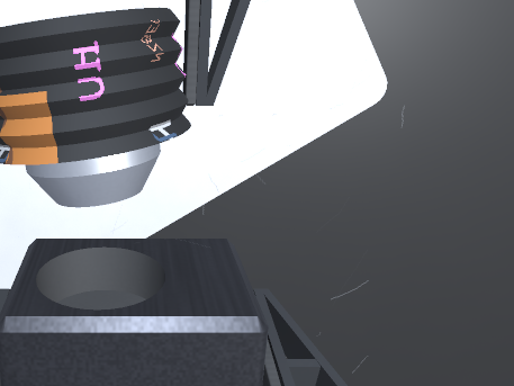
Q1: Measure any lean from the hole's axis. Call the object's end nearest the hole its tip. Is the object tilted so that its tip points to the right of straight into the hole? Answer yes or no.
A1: yes
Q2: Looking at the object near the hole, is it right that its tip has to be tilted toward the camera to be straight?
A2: No
